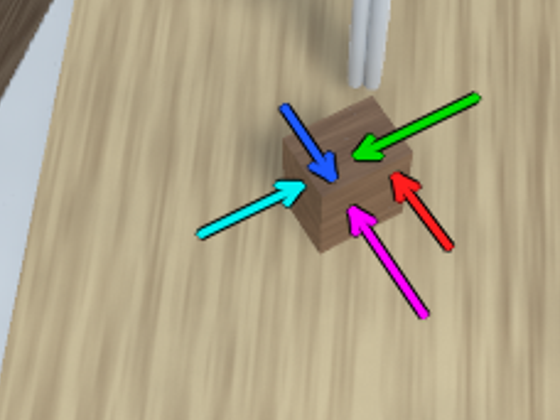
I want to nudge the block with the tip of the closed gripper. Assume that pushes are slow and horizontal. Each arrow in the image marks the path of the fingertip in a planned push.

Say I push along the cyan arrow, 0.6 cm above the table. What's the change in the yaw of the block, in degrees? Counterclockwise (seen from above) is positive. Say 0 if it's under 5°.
-26
